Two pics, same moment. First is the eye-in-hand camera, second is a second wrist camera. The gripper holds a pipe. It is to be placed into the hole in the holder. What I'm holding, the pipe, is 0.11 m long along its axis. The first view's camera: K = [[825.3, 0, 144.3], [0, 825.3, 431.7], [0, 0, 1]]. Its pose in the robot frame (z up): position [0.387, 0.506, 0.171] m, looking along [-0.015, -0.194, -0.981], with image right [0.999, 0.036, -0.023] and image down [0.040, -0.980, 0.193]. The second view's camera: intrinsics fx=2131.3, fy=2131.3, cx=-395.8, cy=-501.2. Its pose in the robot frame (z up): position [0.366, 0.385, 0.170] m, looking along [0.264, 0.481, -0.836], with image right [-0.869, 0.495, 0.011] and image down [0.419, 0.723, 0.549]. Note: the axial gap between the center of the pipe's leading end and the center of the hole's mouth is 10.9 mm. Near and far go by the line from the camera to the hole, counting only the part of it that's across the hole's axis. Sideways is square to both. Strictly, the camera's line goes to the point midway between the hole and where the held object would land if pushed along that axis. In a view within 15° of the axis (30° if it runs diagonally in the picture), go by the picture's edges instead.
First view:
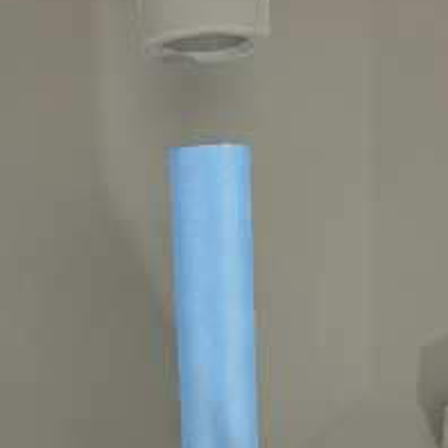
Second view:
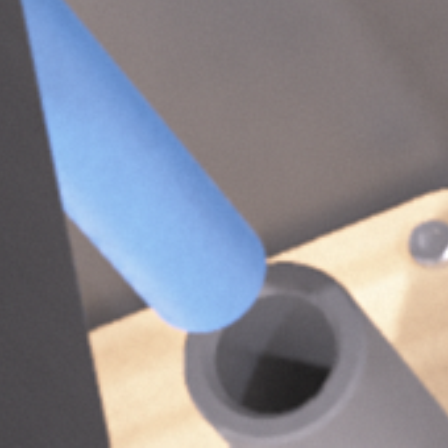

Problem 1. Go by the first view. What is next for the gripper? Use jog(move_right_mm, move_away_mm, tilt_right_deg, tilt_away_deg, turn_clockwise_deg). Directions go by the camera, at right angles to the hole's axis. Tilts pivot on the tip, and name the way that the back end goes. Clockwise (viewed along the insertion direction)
jog(0.0, 0.1, 0, 0, 0)
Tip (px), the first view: (209, 150)
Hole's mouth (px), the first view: (205, 48)
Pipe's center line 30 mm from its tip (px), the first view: (218, 411)
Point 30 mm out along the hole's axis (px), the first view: (215, 320)
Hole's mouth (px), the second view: (270, 347)
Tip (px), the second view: (205, 272)
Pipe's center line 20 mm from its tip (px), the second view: (72, 117)
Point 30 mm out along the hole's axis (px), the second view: (78, 124)
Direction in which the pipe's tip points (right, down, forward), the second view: [0.57, 0.68, 0.46]
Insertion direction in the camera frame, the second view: [0.57, 0.68, 0.46]
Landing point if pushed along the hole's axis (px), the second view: (270, 348)
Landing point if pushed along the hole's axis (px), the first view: (205, 48)
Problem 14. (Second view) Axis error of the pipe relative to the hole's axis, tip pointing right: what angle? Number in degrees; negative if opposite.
0
